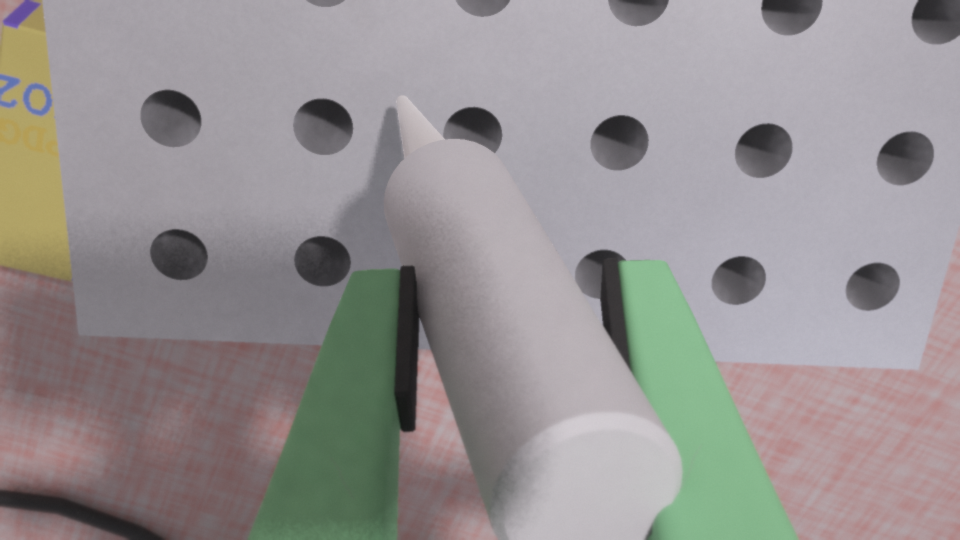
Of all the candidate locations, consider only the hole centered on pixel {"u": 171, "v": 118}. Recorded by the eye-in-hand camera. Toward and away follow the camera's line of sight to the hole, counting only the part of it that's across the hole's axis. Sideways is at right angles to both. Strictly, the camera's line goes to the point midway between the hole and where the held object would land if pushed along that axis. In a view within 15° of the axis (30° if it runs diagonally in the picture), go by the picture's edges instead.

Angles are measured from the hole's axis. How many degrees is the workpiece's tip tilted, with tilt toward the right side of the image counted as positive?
-11.3°
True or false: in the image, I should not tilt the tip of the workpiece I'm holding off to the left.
True
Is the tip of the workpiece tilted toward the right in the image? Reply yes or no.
no
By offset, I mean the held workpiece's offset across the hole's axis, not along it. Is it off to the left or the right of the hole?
right
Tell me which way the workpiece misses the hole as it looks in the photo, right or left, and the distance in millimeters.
Right, 33.4 millimeters
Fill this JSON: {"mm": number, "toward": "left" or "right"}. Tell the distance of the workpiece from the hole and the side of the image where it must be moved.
{"mm": 33.4, "toward": "left"}
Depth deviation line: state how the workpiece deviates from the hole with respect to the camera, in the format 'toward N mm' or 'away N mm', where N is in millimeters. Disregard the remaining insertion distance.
toward 21.9 mm
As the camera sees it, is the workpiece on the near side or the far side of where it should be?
the near side
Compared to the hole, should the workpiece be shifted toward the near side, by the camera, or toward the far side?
Toward the far side, 21.9 mm.
